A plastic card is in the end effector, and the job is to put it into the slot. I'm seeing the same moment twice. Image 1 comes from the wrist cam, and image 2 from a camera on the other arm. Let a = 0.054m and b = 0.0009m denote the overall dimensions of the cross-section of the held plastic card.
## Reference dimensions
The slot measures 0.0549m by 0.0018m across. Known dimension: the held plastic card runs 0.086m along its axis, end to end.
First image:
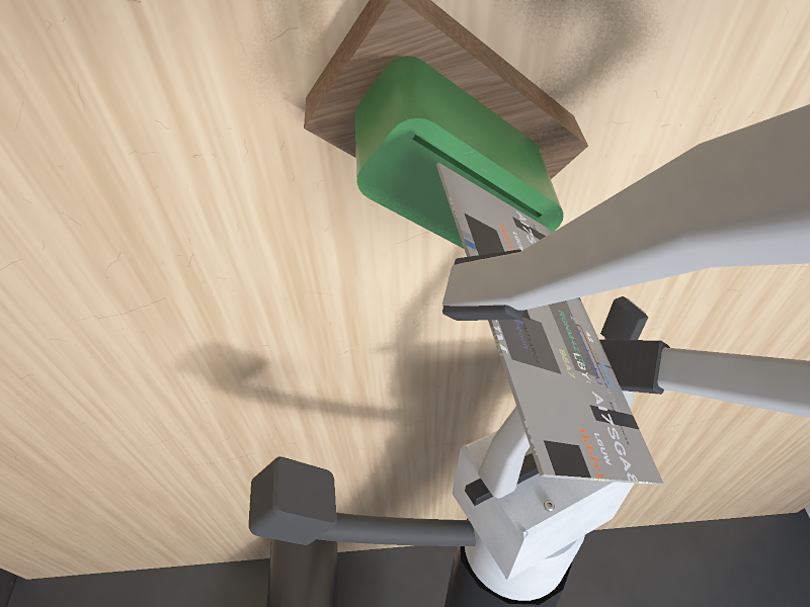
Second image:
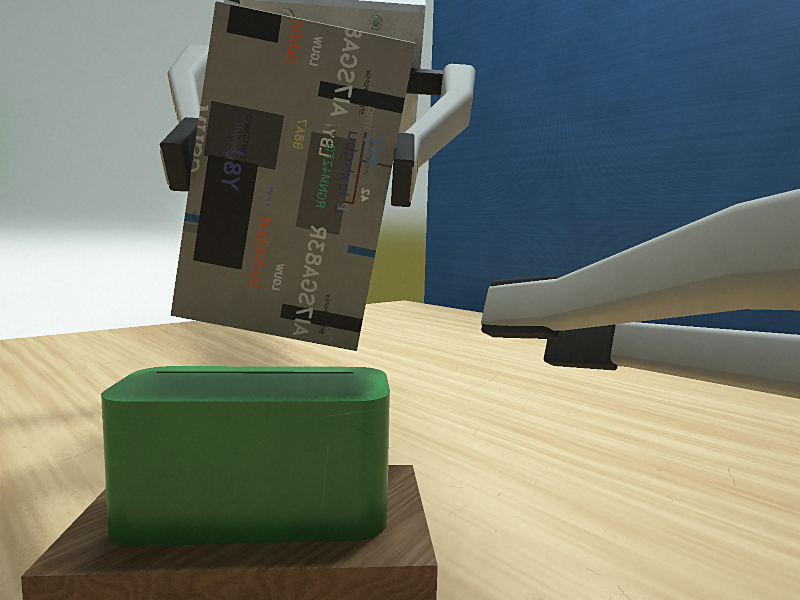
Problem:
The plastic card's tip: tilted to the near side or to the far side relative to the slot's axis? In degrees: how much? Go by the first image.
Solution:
8° to the near side
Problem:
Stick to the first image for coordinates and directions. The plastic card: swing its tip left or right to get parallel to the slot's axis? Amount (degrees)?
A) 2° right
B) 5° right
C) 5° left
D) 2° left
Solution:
B
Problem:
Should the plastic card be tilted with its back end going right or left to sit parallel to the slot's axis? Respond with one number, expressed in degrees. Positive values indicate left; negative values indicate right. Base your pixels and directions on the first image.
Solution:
5
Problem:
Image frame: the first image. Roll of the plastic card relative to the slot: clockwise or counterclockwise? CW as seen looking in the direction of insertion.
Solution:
clockwise
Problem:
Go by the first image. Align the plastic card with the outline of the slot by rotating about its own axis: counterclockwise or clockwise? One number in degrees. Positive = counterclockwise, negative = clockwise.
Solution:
4
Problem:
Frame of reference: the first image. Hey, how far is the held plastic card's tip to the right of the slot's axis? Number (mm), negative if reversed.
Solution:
3.1
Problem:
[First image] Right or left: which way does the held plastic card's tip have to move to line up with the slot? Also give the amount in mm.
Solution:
3.1 mm left
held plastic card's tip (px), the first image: (498, 199)
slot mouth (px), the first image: (482, 179)
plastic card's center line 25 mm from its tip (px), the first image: (524, 264)
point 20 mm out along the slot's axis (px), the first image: (493, 222)
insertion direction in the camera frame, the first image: [-0.08, -0.78, 0.63]
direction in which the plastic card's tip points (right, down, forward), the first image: [-0.20, -0.83, 0.53]
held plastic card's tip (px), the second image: (264, 333)
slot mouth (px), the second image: (256, 372)
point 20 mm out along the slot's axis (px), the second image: (255, 302)
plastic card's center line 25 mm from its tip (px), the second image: (278, 247)
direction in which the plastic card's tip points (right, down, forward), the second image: [-0.19, 0.97, 0.13]
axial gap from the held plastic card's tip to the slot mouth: 10.8 mm
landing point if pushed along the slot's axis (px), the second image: (264, 370)
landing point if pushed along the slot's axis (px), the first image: (492, 177)
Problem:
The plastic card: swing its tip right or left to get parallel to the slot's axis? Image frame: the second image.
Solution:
right
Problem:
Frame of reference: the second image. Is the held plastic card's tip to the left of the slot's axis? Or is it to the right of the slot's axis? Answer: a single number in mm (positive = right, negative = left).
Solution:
2.3
